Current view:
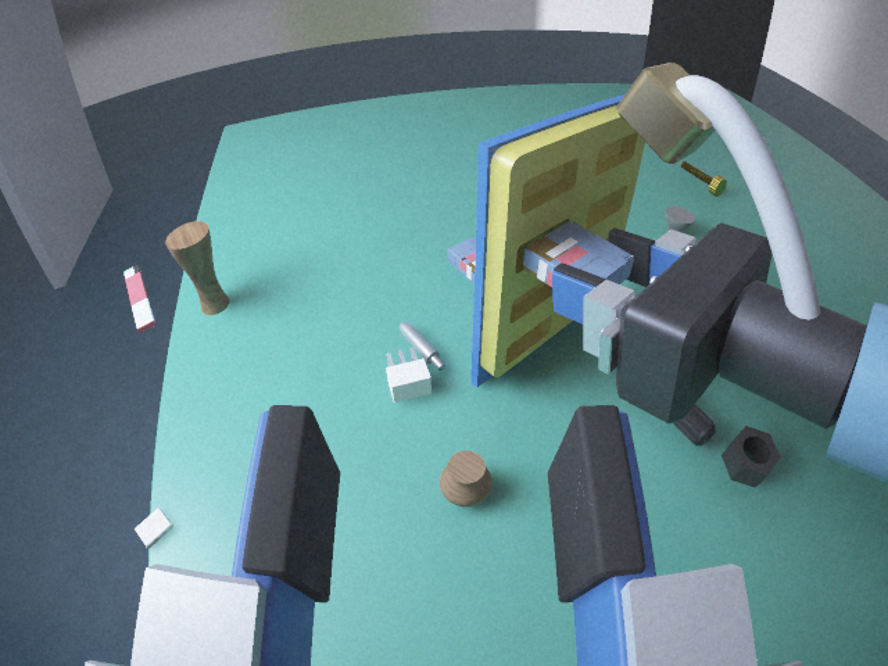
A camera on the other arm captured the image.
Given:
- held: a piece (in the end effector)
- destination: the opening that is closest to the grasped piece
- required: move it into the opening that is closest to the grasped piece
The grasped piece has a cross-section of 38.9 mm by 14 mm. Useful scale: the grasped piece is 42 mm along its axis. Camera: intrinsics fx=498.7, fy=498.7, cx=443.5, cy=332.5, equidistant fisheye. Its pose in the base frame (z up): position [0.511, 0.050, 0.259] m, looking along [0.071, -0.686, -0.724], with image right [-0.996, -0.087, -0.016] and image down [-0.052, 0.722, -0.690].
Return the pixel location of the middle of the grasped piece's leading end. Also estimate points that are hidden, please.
(547, 243)
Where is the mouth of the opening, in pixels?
(543, 245)
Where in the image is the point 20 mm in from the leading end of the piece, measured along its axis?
(577, 261)
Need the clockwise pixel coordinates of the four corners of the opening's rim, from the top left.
(517, 247), (570, 216), (565, 243), (514, 275)
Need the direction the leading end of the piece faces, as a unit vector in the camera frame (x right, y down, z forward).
[-0.66, -0.54, 0.52]
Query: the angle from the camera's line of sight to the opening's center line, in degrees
62
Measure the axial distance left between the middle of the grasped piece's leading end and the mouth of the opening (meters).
0.0013
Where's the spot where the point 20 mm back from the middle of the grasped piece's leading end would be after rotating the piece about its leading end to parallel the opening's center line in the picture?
(577, 261)
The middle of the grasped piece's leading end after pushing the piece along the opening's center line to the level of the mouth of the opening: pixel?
(545, 242)
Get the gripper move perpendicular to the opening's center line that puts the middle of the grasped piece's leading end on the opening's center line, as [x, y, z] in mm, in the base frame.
[0.9, 0.9, -1.2]
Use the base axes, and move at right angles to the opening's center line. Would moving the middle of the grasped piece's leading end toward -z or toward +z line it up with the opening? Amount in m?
0.0012 m -z
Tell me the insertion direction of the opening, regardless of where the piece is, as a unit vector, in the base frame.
[0.72, -0.69, 0.00]
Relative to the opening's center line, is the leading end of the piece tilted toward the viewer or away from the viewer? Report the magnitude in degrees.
0 degrees
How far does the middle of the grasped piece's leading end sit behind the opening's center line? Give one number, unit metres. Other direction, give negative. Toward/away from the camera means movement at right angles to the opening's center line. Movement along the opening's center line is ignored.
0.0002
